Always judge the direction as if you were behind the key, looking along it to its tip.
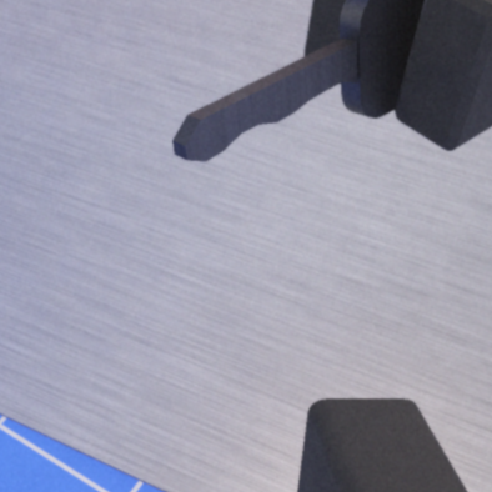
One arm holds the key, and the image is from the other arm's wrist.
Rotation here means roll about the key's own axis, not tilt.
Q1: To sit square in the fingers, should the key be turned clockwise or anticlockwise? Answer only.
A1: Anticlockwise
